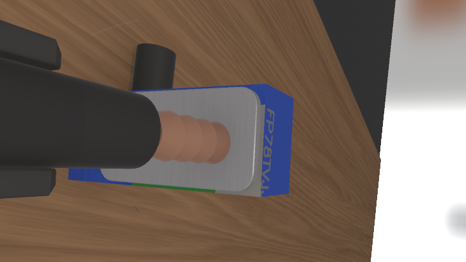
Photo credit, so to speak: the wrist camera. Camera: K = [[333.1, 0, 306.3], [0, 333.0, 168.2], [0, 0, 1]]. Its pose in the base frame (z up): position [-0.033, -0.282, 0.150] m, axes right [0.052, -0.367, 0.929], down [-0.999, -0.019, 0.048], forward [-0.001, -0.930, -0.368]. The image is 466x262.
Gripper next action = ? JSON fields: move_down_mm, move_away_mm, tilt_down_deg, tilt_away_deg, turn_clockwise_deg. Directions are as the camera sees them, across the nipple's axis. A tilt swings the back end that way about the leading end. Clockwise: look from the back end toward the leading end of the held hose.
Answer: {"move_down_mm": 0.0, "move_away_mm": -0.1, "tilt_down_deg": 0, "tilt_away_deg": 0, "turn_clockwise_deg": 0}

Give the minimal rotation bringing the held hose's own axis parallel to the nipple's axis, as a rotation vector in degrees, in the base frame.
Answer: [0, 0, 0]

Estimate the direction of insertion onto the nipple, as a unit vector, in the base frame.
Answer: [0.00, -1.00, 0.00]

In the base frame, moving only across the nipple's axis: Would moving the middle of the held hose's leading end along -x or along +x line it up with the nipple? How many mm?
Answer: 0.0 mm

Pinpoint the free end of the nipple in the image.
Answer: (145, 133)

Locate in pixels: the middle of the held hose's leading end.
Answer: (132, 131)

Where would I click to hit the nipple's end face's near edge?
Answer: (162, 135)

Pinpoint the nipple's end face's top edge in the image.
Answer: (148, 111)

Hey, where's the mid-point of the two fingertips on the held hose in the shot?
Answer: (43, 119)

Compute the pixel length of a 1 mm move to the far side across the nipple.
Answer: 2.8

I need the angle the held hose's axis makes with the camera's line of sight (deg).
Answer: 49

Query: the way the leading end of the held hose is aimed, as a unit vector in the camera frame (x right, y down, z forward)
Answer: [0.37, 0.01, 0.93]

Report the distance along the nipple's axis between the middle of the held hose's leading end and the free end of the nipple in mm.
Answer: 4.0 mm

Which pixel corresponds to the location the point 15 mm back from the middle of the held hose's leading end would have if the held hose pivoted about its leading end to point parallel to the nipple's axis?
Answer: (72, 122)

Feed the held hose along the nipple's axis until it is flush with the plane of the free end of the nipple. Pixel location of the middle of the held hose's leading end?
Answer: (145, 133)
